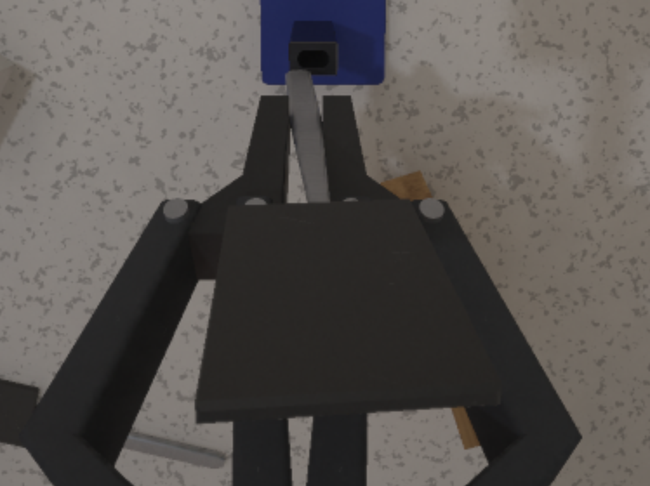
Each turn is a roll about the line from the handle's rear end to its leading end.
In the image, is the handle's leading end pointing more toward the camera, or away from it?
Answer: Away
